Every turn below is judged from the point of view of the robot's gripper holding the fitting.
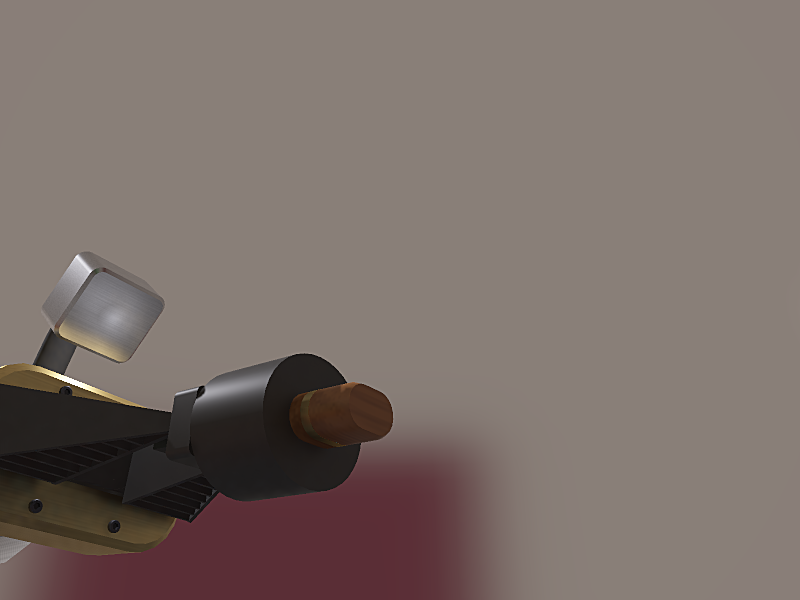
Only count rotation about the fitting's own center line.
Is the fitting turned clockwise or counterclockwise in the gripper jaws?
Clockwise
